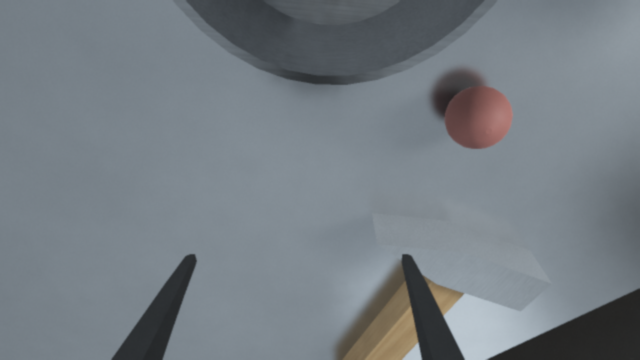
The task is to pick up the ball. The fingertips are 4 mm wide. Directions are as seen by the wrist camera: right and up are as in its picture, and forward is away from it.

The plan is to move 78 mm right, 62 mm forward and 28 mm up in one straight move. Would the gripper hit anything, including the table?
No.

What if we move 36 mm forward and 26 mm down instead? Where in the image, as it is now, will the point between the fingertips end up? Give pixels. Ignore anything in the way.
(303, 298)

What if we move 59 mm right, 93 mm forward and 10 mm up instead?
(405, 207)
